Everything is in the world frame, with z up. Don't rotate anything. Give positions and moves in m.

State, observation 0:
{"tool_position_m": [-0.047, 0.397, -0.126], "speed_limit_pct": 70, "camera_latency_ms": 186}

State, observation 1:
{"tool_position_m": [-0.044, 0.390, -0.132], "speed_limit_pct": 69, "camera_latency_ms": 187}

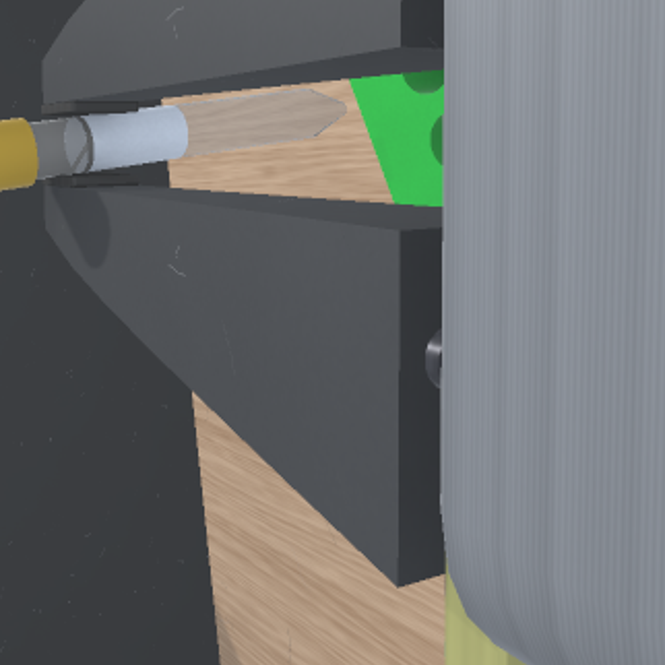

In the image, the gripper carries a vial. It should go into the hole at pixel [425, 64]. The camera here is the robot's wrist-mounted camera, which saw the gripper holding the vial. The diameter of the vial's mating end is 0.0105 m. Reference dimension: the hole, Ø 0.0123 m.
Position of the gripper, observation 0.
[-0.047, 0.397, -0.126]
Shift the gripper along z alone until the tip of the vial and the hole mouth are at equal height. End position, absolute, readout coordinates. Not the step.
[-0.044, 0.390, -0.144]
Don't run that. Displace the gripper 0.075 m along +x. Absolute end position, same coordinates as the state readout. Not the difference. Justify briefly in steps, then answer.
Now at [-0.044, 0.390, -0.132]
Move by [0.075, 0.000, 0.000]
x: -0.044 + 0.075 = 0.031
y: 0.390 + 0.000 = 0.390
z: -0.132 + 0.000 = -0.132
Final answer: [0.031, 0.390, -0.132]
